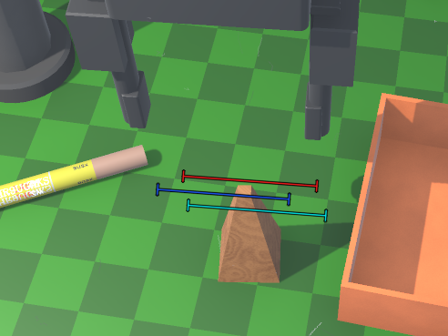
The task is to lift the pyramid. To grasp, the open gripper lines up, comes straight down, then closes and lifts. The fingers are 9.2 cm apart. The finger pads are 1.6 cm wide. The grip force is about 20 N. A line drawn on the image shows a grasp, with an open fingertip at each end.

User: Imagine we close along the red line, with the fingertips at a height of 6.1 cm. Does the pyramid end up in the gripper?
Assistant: No
